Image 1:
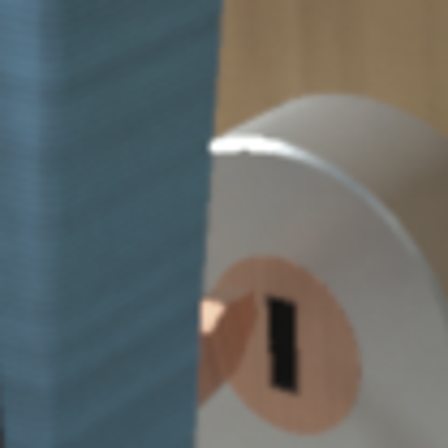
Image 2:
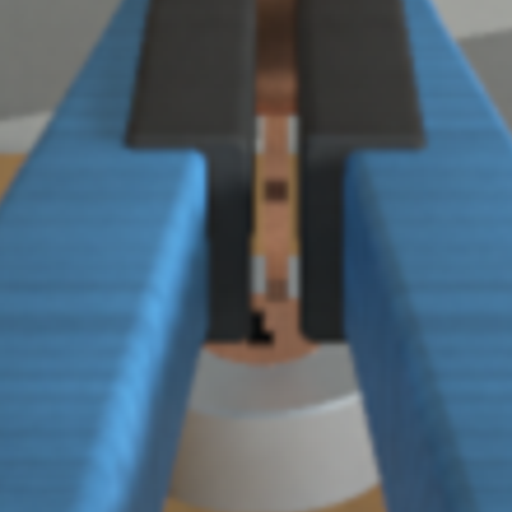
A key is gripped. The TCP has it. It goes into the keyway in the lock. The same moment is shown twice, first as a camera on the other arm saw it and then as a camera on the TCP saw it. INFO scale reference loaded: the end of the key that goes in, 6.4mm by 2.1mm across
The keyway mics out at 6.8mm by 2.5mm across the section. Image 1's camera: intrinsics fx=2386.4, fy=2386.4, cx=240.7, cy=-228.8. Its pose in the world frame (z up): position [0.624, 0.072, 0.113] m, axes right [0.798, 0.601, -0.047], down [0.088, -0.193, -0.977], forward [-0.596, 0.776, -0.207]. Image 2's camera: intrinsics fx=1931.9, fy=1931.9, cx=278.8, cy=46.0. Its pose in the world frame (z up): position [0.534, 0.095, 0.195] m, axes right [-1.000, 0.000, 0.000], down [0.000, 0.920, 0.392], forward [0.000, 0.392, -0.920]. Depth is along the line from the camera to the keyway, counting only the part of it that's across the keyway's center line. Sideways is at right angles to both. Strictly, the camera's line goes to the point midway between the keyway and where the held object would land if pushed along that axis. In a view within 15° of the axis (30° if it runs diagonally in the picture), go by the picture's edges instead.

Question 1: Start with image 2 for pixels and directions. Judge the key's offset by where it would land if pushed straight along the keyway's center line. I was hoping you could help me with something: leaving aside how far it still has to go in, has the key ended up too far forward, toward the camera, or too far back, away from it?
forward
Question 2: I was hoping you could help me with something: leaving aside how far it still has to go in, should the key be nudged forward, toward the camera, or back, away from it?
back
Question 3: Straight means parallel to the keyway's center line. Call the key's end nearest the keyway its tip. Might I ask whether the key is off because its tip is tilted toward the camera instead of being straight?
Yes
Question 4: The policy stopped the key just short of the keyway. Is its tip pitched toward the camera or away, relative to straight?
Its tip is pitched toward the camera.
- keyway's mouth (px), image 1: [283, 344]
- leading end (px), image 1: [242, 299]
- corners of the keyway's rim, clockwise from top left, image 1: [265, 292], [296, 301], [300, 397], [270, 387]
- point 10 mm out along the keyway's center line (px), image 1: [189, 405]
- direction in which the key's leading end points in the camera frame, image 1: [0.57, -0.41, 0.71]
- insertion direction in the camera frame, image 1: [0.60, -0.19, 0.78]
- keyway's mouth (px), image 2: [261, 328]
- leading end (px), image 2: [276, 328]
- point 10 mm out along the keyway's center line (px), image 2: [260, 231]
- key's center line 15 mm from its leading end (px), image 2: [276, 164]
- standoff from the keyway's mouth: 2.3 mm
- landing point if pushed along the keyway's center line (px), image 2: [276, 350]
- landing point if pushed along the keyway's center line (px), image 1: [263, 286]
